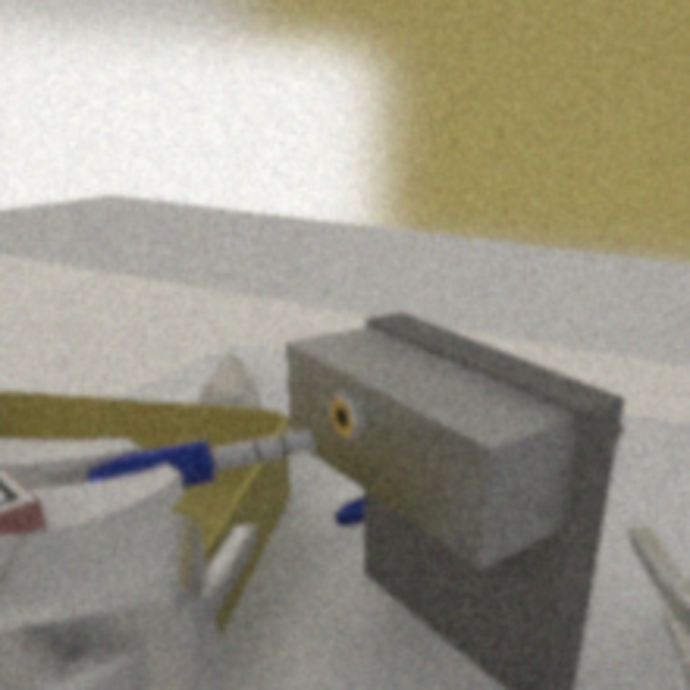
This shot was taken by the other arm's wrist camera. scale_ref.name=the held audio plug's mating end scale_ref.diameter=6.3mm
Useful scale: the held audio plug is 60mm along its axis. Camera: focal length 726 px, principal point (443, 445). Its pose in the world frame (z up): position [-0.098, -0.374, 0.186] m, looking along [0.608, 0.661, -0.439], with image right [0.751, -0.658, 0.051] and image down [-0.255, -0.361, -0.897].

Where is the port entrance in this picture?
(342, 417)

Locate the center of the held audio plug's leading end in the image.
(311, 440)

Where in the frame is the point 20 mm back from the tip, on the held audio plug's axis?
(244, 453)

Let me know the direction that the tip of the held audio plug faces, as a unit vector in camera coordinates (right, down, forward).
[0.85, -0.19, 0.50]

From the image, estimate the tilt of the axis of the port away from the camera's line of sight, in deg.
59

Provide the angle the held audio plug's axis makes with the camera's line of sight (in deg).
70

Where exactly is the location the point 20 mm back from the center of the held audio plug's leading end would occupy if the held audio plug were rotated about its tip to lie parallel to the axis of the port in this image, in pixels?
(249, 458)

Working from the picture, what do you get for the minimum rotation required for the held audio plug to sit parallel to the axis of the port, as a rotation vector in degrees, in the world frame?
[0, 0, 9]

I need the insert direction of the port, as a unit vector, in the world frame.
[1.00, 0.00, 0.00]

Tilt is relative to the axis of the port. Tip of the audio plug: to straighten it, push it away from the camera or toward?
Away

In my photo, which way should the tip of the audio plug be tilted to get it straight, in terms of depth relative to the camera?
Away from the camera

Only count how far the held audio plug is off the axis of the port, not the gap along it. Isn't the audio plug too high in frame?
No

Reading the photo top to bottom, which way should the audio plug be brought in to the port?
Toward the top

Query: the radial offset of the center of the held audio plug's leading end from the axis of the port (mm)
5
